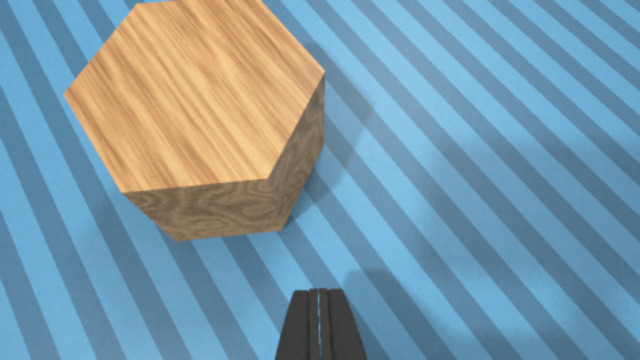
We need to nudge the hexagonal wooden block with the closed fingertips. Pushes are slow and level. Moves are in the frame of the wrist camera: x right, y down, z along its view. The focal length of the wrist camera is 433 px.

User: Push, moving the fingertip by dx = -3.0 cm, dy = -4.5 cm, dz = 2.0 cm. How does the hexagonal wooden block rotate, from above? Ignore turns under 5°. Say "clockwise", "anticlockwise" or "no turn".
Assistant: no turn
